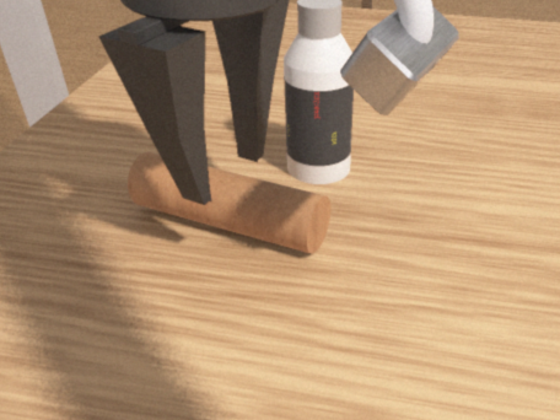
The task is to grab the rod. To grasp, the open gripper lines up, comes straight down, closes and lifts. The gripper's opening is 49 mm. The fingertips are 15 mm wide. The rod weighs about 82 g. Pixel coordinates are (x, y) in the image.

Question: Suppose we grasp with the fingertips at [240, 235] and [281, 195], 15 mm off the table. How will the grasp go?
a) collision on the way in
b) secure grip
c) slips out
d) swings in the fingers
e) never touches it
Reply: b
